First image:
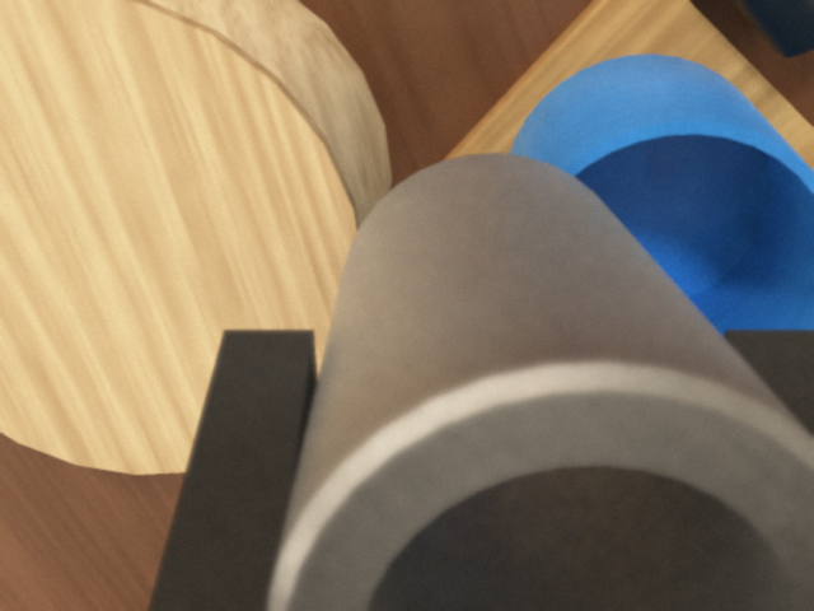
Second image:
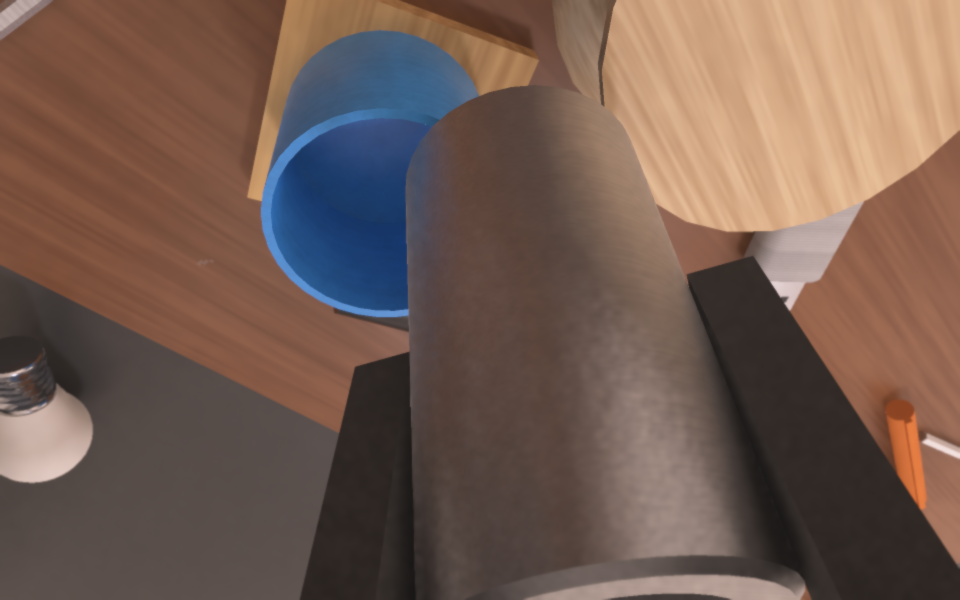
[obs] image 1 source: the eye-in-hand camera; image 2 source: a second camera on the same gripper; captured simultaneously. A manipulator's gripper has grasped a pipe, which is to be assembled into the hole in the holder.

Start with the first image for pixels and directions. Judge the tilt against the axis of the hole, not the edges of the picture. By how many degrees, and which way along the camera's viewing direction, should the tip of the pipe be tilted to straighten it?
7° toward the camera
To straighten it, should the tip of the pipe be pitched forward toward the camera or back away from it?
The tip should be pitched forward toward the camera.
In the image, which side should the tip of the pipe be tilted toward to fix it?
Right
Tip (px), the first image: (487, 300)
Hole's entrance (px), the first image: (673, 283)
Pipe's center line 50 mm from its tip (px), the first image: (562, 597)
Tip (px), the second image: (520, 188)
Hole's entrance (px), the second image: (388, 225)
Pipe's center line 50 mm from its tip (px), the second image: (597, 571)
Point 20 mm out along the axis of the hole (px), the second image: (391, 317)
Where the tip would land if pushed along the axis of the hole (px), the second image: (516, 173)
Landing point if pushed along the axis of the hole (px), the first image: (488, 283)
